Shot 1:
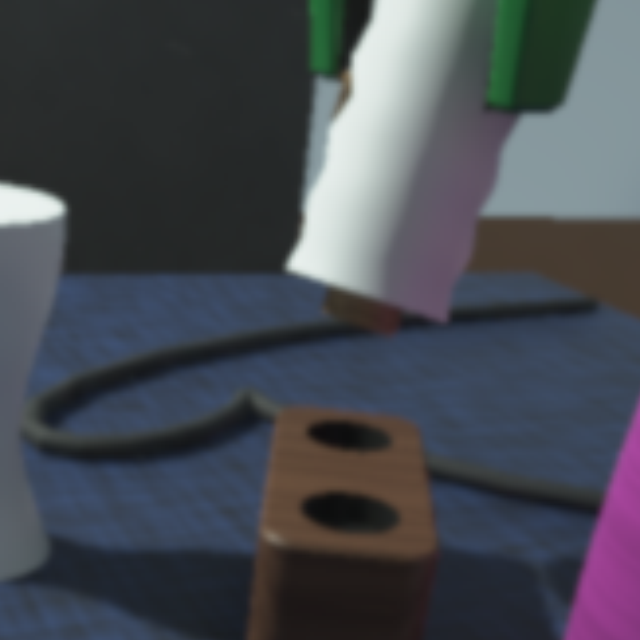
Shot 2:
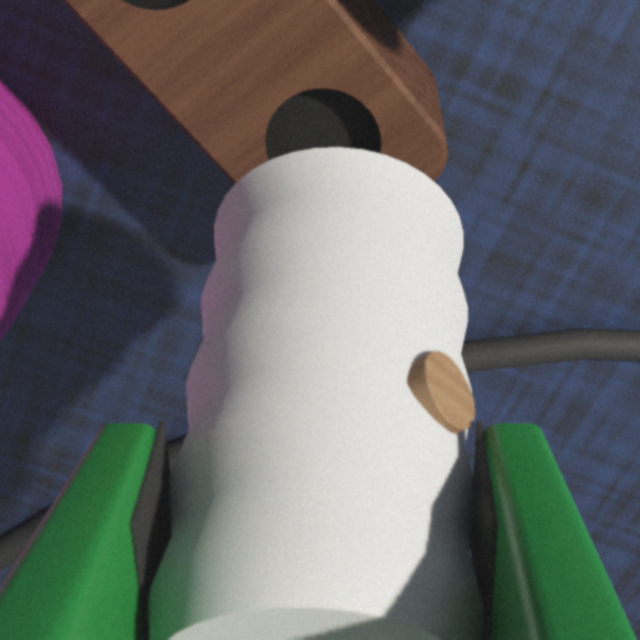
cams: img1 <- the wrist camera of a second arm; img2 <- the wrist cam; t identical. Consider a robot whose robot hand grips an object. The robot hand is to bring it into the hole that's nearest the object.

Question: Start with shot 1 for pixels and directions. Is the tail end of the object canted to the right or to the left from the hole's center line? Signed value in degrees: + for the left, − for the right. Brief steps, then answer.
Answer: Tip at (357, 324)
50 mm back along its center line: (445, 63)
If it were straight, that would be at (395, 46)
The difference has a component of 53.1 px to the right
At about 5.46 px/mm, that's 53.1 / 5.46 = 9.7 mm
Its tail end leans asin(9.7 / 50) = 11° that way, so its tip points to the left
Answer: -11
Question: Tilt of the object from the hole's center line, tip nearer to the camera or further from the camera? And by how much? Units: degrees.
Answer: Nearer, 14°
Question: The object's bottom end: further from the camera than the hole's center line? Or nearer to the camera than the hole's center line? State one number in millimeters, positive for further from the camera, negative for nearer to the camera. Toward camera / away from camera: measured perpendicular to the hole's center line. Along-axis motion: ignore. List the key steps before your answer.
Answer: Shot 1: tip at (357, 324), hole at (349, 435)
Shot 2: tip at (340, 214), hole at (323, 144)
Let g be the gap along the axis, d the offset away from shot 1's camera, and s the offset to the right in shot 1
s ≈ -1.7 mm
In shot 1 it looks 22.0 mm out along the axis: 0.94 g + 0.35 d = 22.0
In shot 2 it looks 3.3 mm across the axis (right is positive): 0.67 d - 0.74 s = 3.3
Solving: g = 22.3 mm, d = 3.0 mm
Answer: 3.0
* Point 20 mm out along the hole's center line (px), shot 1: (363, 341)
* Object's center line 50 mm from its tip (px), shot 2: (321, 536)
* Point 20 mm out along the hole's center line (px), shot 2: (318, 197)
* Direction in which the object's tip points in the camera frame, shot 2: [0.02, -0.72, 0.70]
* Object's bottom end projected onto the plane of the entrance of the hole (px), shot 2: (343, 153)
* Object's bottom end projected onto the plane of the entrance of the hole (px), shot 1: (342, 429)
